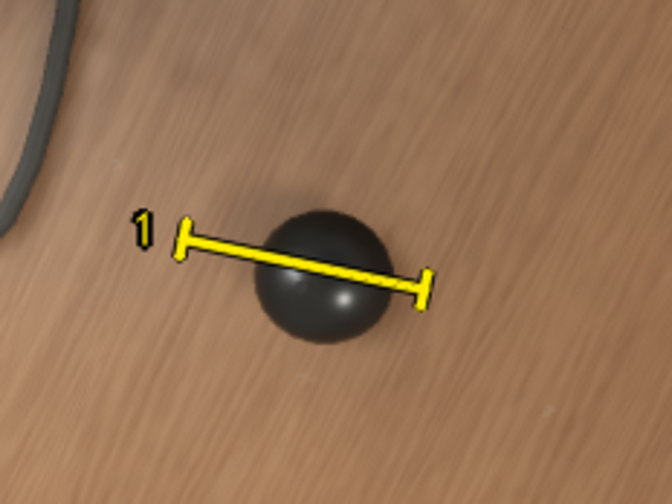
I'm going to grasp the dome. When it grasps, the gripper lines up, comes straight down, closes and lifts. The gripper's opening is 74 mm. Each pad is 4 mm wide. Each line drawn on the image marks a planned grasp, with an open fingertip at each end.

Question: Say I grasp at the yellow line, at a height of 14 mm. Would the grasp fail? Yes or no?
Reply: Yes
